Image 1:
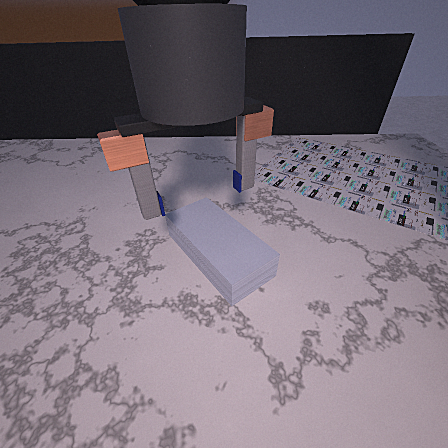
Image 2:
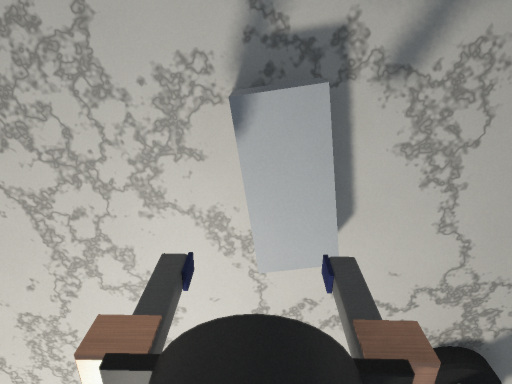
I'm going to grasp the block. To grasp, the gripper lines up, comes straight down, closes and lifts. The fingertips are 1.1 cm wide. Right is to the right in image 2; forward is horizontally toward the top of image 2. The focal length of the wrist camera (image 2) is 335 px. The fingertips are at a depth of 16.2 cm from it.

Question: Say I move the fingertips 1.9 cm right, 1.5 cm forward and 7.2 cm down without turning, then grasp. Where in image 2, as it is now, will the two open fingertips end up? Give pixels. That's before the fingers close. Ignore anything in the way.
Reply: [241, 178] and [335, 179]

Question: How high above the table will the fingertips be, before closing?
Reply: 1.2 cm

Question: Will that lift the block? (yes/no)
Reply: yes

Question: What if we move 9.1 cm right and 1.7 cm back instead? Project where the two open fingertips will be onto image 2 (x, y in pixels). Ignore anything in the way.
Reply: [377, 290] and [501, 292]

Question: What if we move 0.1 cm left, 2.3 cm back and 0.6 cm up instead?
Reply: [192, 307] and [317, 309]

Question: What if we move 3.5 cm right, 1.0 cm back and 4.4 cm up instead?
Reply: [266, 351] and [432, 355]

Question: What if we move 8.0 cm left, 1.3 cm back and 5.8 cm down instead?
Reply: [90, 225] and [184, 227]

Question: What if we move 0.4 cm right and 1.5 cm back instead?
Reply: [203, 285] and [326, 288]

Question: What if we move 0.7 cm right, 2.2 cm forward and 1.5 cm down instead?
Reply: [209, 207] and [334, 209]

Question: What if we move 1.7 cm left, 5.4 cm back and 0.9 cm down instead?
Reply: [174, 330] and [282, 332]

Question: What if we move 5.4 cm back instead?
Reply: [201, 343] and [314, 346]
